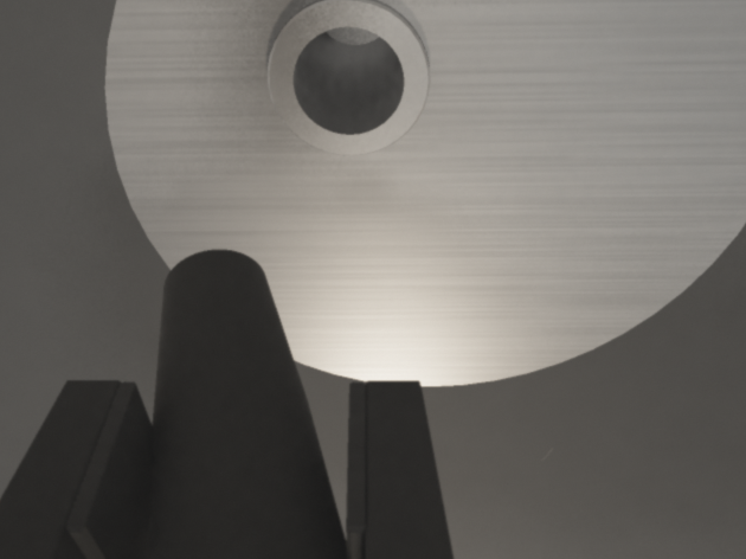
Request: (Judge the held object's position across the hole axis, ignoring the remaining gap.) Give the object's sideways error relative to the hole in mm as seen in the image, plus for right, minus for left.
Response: -12.9 mm
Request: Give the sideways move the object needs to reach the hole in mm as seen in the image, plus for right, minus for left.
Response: +12.9 mm
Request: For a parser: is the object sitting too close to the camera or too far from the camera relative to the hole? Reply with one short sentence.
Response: It is too far from the camera.
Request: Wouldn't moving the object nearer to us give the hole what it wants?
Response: Yes
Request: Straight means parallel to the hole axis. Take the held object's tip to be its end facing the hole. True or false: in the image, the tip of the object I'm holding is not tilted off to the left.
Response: False
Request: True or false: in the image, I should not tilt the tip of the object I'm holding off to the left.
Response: True
